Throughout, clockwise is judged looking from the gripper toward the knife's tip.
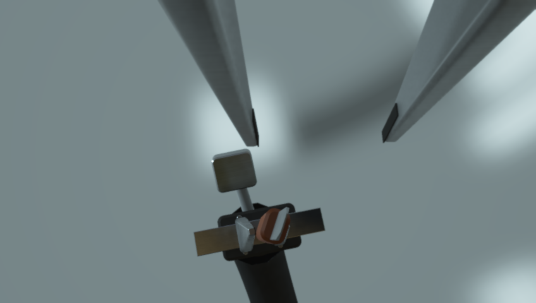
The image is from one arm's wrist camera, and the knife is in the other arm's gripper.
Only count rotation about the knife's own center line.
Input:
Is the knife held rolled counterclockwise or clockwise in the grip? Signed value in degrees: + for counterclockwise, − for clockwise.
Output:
+30
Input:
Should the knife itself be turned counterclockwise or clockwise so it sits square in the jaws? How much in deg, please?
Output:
Clockwise, 30 degrees
